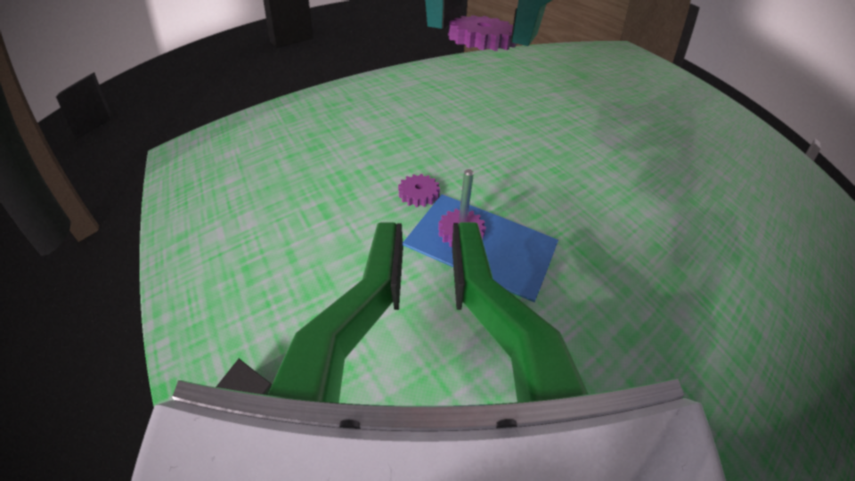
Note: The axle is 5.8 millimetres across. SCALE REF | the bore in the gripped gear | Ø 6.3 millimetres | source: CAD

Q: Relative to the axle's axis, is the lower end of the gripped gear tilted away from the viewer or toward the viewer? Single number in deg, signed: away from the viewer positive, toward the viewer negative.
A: +3
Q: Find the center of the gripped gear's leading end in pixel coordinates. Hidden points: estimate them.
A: (483, 38)
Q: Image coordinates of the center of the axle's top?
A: (469, 171)
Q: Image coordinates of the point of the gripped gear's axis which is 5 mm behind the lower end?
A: (484, 28)
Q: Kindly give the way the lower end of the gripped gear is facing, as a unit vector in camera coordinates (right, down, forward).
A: [-0.02, 0.62, 0.79]
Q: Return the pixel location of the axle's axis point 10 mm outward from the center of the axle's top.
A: (470, 157)
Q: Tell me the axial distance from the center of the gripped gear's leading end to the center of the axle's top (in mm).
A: 78.3 mm
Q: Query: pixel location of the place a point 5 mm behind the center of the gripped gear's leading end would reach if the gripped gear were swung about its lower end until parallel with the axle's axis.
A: (483, 28)
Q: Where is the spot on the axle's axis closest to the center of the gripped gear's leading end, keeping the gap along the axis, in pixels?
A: (483, 38)
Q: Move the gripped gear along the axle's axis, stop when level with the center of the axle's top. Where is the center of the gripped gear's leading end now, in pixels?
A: (468, 171)
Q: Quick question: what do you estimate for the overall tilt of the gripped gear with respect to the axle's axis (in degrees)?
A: 3°
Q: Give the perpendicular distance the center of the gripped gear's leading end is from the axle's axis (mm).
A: 0.9 mm
